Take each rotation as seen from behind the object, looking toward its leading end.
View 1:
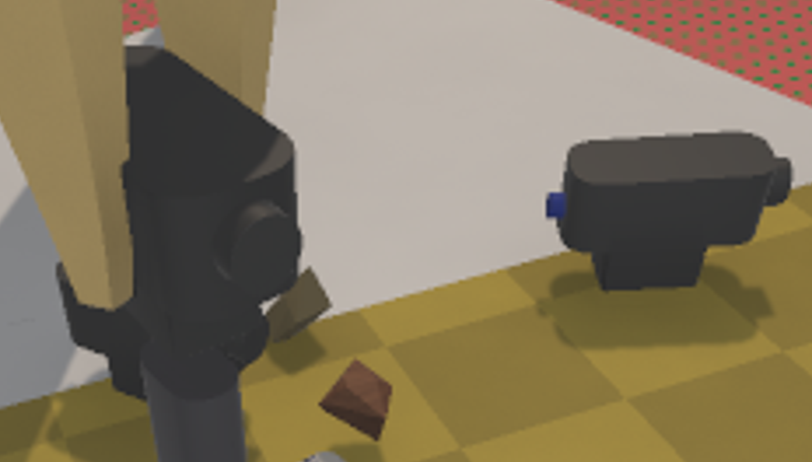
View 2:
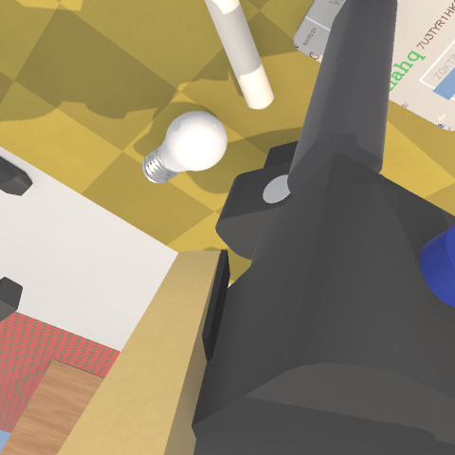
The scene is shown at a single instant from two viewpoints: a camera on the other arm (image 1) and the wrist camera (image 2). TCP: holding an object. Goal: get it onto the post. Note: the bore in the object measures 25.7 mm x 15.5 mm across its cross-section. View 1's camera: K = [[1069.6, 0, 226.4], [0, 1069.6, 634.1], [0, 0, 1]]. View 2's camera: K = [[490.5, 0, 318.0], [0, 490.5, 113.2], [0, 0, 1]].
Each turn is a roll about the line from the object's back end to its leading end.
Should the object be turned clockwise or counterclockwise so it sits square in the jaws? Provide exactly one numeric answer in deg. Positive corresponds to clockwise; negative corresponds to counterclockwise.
-30
